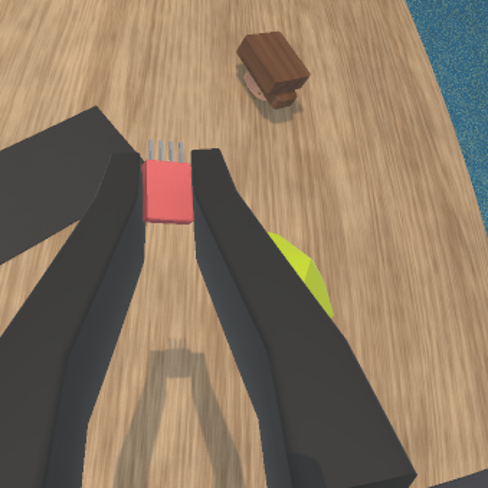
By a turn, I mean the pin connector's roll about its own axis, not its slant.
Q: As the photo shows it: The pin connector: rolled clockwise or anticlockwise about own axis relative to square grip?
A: clockwise

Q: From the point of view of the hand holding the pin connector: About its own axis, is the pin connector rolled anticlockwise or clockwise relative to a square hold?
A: clockwise

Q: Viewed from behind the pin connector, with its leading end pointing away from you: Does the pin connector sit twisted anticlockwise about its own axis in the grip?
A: no

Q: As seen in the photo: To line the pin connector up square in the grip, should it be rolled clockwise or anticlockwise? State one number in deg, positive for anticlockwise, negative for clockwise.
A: 22
